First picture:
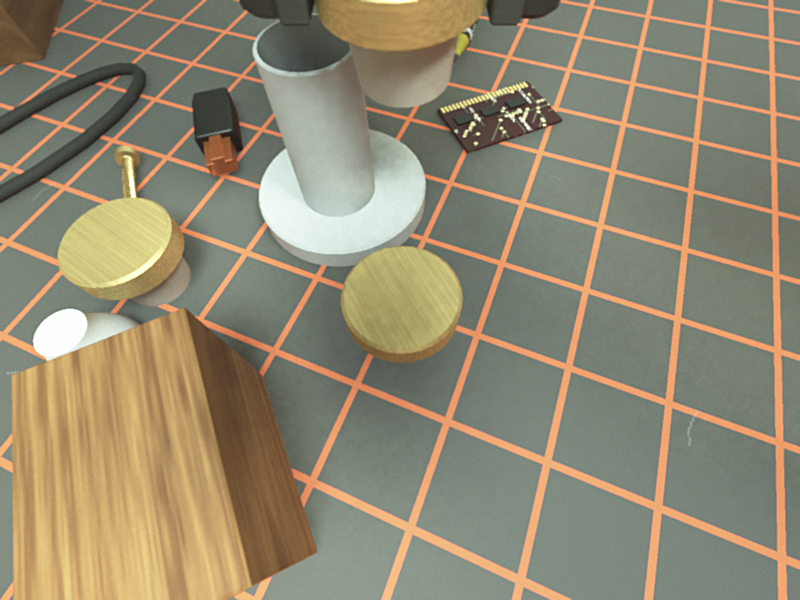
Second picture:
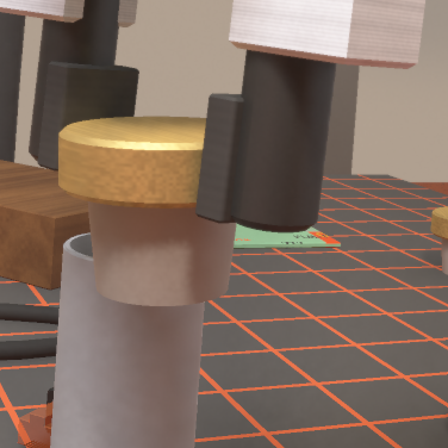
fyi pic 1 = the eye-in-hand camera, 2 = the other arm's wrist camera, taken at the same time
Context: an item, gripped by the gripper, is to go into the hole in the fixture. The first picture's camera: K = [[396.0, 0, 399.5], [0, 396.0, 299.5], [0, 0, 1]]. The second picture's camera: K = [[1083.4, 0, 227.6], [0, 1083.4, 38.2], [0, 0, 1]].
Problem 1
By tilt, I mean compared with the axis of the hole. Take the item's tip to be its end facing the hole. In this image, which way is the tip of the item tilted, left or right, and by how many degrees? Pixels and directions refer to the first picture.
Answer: Right, 2 degrees
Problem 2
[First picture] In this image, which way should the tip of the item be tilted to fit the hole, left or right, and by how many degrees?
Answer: Left, 2 degrees
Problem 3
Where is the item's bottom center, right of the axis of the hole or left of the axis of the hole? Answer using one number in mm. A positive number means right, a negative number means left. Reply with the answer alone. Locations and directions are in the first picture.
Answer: 25.0
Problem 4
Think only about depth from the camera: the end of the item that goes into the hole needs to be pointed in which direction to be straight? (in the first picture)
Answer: Toward the camera
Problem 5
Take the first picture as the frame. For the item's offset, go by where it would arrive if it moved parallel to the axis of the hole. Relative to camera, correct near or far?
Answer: Far
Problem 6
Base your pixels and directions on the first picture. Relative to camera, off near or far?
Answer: Near
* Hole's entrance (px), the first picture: (305, 41)
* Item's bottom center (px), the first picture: (404, 75)
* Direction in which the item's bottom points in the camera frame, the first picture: [0.05, 0.42, 0.91]
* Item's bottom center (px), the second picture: (162, 286)
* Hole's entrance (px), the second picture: (136, 246)
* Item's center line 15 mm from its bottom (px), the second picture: (163, 201)
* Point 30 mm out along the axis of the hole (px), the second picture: (146, 100)
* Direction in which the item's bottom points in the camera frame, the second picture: [-0.02, 1.00, 0.05]
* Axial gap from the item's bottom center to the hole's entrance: 0.8 mm
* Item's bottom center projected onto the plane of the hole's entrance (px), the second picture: (162, 291)
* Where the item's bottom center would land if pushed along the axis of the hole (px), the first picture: (404, 78)
